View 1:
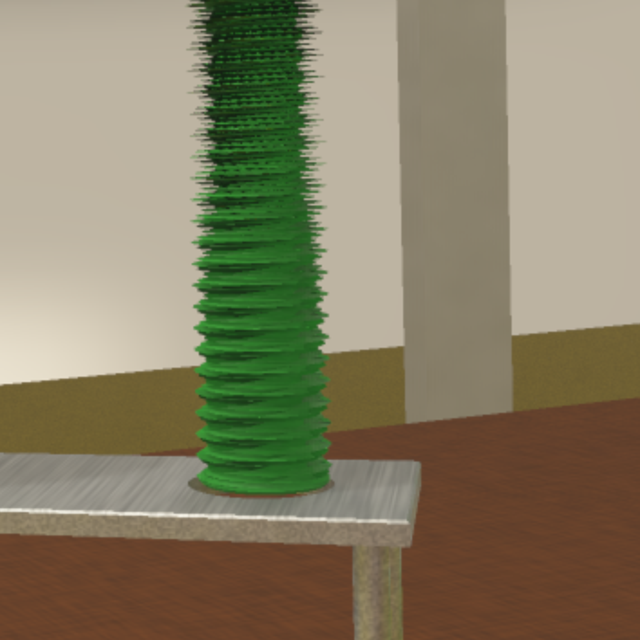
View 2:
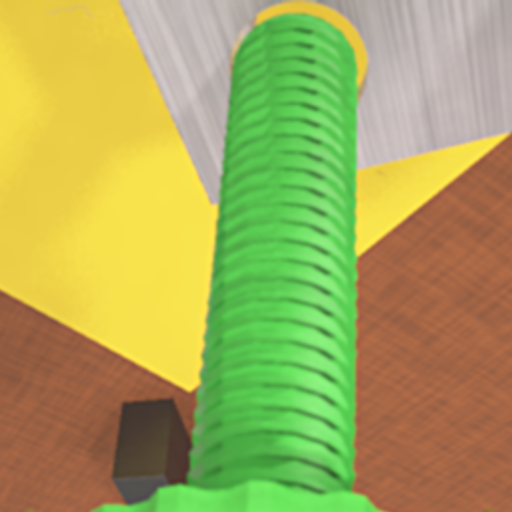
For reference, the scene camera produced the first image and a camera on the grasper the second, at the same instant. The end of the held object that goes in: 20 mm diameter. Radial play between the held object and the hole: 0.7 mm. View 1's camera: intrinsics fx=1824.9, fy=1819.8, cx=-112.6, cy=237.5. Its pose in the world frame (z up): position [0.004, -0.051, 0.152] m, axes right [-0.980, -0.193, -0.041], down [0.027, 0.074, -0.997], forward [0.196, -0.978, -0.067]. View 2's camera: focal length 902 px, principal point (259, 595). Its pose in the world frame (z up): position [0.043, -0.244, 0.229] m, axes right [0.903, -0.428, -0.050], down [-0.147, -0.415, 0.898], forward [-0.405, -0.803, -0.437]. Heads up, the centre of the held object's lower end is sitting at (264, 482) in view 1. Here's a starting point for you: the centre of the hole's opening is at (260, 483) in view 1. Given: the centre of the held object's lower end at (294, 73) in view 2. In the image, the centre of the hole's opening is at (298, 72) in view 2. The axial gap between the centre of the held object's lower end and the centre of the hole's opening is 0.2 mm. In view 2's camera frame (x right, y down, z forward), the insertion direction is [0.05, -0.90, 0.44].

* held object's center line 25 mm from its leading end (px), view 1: (260, 315)
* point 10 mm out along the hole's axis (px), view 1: (258, 416)
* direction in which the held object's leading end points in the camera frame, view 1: [0.04, 1.00, 0.07]
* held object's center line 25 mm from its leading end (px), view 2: (288, 186)
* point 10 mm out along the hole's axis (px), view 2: (296, 115)
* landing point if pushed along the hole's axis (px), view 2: (294, 72)
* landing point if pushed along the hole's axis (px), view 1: (264, 483)
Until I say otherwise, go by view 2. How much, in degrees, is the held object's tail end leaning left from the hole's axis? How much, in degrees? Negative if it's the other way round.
0
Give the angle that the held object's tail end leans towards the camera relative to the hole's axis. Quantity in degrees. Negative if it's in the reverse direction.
0
